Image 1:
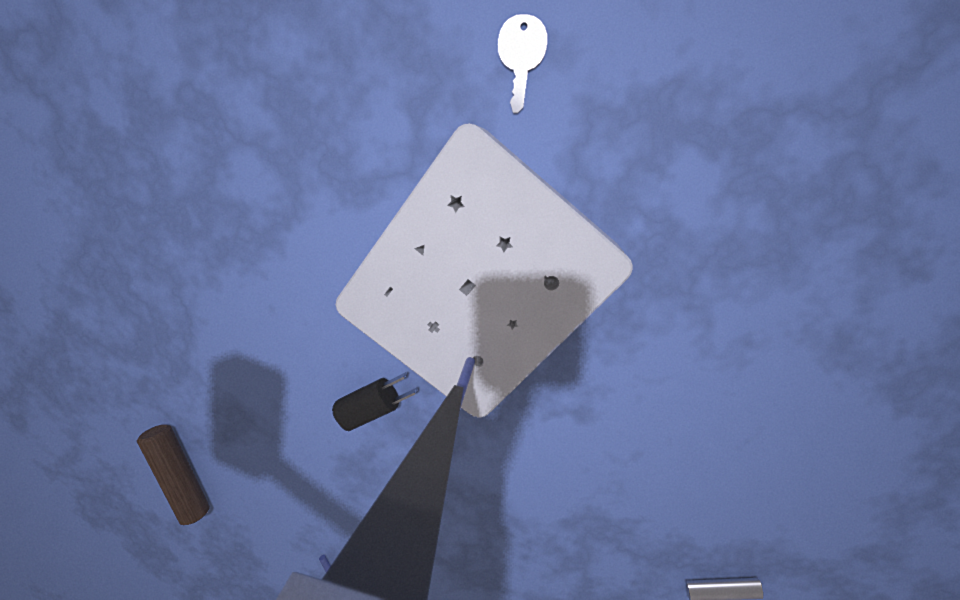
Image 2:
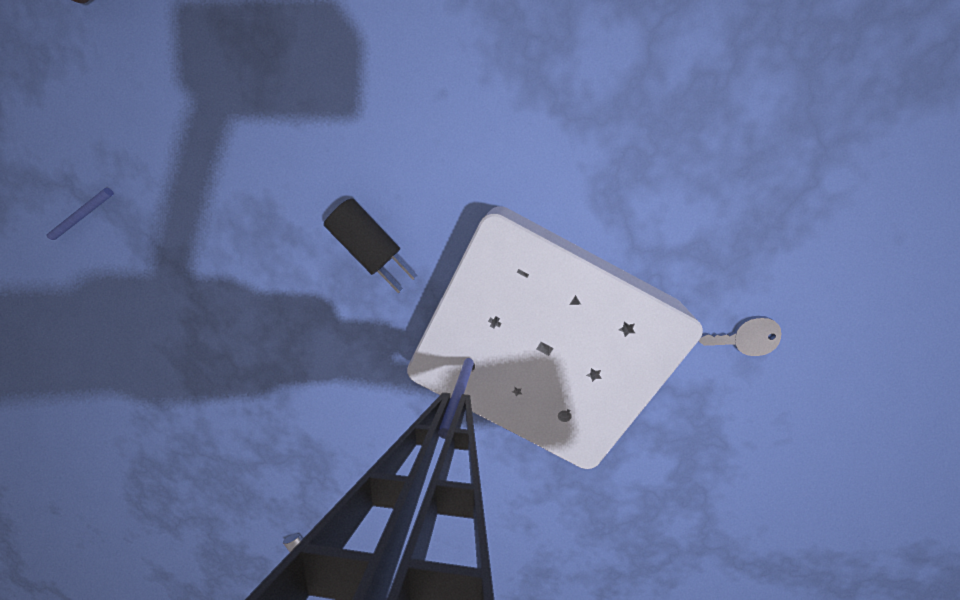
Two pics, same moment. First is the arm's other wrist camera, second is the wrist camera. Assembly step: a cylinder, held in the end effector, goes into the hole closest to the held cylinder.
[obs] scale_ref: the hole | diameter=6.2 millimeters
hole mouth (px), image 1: (477, 361)
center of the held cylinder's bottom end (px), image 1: (470, 361)
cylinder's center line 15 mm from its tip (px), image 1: (465, 375)
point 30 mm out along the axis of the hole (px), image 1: (468, 391)
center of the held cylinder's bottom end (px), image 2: (468, 362)
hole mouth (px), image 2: (469, 366)
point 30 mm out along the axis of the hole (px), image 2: (459, 396)
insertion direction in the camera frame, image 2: [0.14, -0.33, 0.93]
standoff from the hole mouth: 1.9 mm
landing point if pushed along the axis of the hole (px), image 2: (469, 360)
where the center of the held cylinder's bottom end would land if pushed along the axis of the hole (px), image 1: (470, 359)
